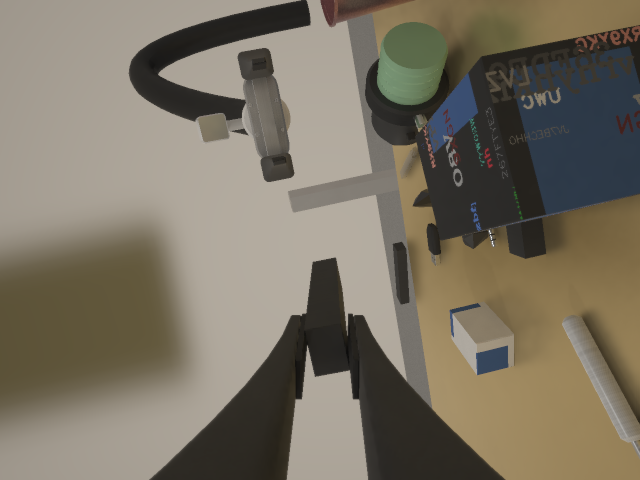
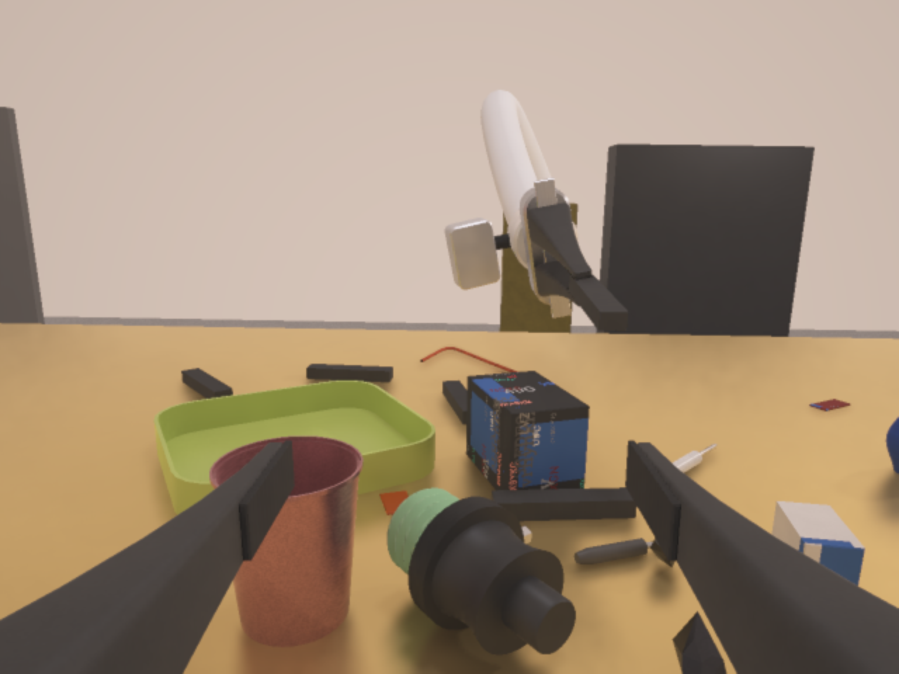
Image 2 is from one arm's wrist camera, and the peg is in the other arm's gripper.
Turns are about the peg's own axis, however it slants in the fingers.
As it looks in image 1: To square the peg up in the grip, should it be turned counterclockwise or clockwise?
Clockwise
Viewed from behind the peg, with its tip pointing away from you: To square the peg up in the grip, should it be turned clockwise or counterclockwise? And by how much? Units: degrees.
11° clockwise
